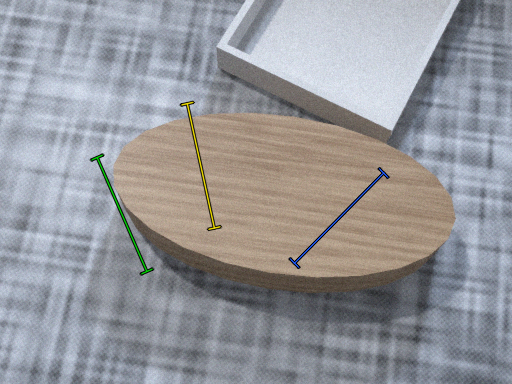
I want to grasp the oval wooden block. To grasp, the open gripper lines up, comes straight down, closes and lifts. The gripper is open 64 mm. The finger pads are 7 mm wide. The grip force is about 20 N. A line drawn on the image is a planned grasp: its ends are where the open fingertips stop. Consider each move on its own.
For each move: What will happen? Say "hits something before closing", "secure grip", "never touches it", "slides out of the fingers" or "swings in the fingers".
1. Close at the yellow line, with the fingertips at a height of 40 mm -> never touches it
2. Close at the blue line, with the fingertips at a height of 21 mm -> hits something before closing
